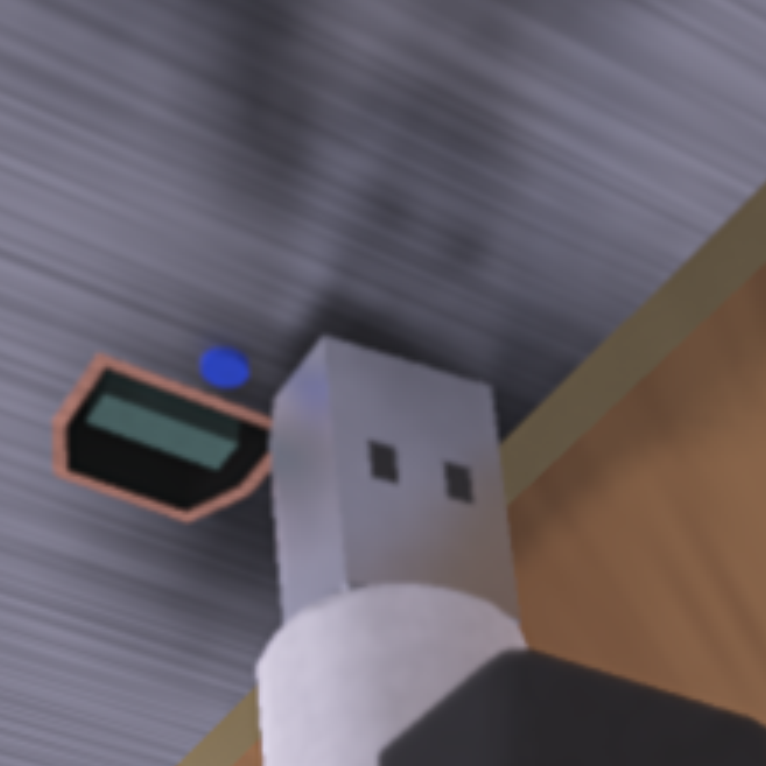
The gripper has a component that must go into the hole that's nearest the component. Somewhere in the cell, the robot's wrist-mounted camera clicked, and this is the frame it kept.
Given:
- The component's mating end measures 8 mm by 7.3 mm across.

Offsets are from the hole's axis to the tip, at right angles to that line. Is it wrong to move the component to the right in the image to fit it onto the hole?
Yes

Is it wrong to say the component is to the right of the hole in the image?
No

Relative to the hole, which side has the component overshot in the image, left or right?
Right

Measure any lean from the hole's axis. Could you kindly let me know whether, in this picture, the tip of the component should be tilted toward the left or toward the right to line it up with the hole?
The tip should be tilted toward the right.

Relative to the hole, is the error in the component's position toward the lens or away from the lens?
Toward the lens

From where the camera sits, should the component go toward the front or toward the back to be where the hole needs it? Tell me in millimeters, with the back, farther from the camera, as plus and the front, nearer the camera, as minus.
+5.1 mm

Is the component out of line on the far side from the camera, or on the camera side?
On the camera side, 5.1 mm.
